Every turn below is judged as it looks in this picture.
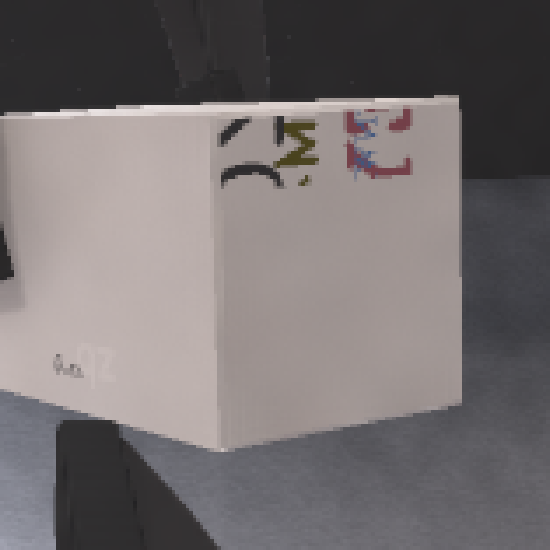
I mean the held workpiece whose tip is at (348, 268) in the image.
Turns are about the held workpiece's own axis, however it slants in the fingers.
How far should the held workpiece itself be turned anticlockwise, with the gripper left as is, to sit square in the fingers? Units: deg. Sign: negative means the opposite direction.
6

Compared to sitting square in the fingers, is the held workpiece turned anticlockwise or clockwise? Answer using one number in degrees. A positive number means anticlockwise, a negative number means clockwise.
-6
